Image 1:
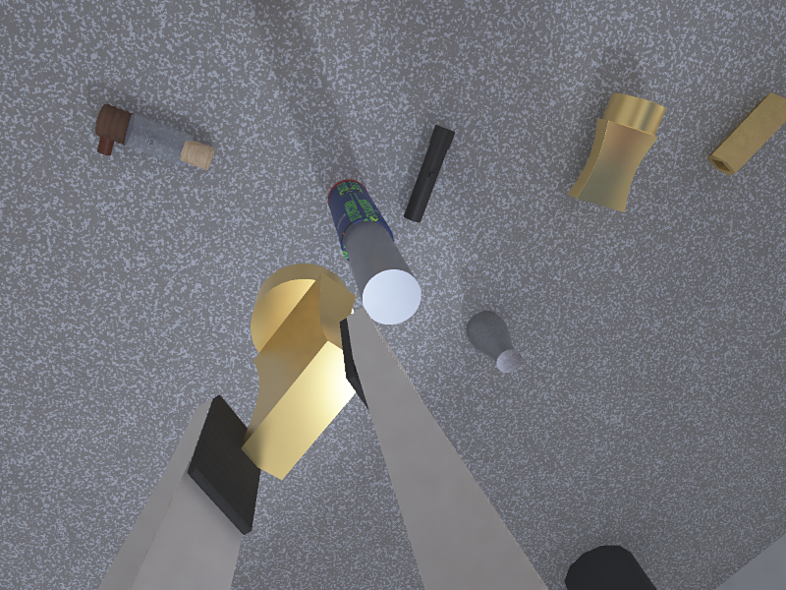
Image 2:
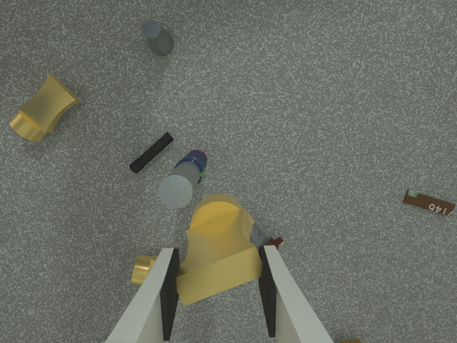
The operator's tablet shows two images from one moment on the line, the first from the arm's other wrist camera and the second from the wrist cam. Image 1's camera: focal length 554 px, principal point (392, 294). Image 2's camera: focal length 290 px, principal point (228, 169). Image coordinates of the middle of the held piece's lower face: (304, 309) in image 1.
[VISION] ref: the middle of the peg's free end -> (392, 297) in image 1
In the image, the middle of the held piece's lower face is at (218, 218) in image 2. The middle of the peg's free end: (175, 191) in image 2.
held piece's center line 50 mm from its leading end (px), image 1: (304, 387)
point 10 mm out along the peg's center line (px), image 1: (397, 309)
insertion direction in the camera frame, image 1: [-0.17, -0.38, 0.91]
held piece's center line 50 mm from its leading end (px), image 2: (219, 261)
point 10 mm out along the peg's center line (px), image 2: (173, 195)
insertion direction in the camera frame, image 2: [-0.03, -0.16, 0.99]
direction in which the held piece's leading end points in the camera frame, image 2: [-0.04, -0.19, 0.98]
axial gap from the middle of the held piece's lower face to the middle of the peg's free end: 6 mm
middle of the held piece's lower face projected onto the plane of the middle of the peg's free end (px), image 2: (219, 215)
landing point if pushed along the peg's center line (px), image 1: (303, 301)

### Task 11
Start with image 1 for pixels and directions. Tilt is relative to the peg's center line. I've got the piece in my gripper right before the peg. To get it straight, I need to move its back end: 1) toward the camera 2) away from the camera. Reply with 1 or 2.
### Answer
2

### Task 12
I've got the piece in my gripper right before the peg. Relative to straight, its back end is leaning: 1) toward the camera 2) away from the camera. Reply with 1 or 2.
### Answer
1

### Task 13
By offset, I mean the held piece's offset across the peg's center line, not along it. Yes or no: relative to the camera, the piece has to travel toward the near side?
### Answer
No

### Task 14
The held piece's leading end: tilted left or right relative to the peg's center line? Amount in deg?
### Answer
right, 1.1°

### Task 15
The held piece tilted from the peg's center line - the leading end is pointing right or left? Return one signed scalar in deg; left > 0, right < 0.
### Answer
-1.1

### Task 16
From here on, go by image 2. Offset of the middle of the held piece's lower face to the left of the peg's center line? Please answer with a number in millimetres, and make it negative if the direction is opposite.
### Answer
-29

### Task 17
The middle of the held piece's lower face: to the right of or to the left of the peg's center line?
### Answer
right

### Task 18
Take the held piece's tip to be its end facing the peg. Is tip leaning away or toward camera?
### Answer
toward

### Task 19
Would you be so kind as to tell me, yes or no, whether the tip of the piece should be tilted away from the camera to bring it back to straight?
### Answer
Yes
